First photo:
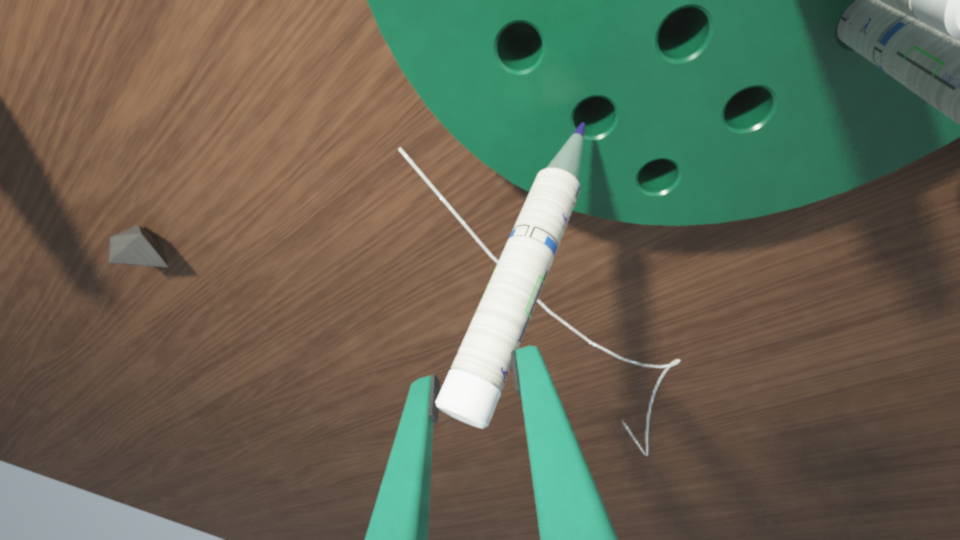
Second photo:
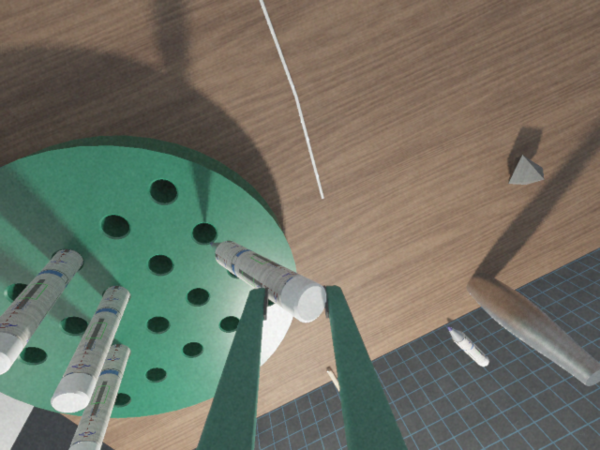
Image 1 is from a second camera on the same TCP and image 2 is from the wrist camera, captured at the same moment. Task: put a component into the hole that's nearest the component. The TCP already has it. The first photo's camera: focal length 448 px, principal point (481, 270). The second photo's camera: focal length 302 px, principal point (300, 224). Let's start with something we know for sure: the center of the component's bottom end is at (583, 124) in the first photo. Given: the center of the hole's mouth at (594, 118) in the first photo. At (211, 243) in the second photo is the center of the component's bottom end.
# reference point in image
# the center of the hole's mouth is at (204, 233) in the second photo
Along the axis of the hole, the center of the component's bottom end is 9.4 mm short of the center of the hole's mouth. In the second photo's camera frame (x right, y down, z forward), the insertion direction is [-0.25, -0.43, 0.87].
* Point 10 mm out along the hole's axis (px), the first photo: (595, 129)
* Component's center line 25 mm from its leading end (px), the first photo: (562, 173)
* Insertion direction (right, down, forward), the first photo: [0.12, -0.69, 0.71]
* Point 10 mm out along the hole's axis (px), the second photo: (204, 240)
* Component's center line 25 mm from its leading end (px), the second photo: (224, 251)
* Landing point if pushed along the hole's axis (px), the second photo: (211, 237)
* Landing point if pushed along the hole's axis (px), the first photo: (582, 113)

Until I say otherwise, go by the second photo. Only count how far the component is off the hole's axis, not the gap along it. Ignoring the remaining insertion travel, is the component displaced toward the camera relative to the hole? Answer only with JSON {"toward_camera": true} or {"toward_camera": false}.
{"toward_camera": false}

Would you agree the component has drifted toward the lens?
No

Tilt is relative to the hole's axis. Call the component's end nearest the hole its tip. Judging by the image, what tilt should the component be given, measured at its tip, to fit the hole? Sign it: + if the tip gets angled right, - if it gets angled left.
19°

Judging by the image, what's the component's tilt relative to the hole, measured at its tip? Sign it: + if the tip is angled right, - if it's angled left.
-19°

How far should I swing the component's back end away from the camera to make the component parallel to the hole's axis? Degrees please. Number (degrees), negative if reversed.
+17

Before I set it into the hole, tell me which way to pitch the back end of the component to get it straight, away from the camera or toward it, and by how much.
Away from the camera by 17°
